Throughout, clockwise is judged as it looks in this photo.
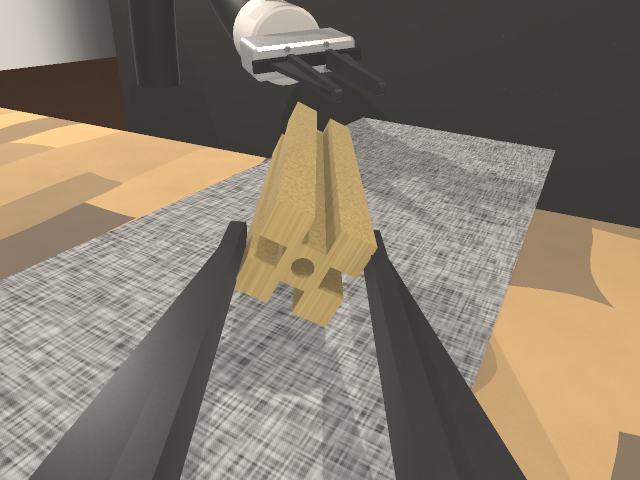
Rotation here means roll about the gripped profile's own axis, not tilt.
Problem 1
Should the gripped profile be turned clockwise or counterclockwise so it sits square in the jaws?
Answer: Counterclockwise
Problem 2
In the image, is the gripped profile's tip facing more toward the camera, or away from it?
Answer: Away
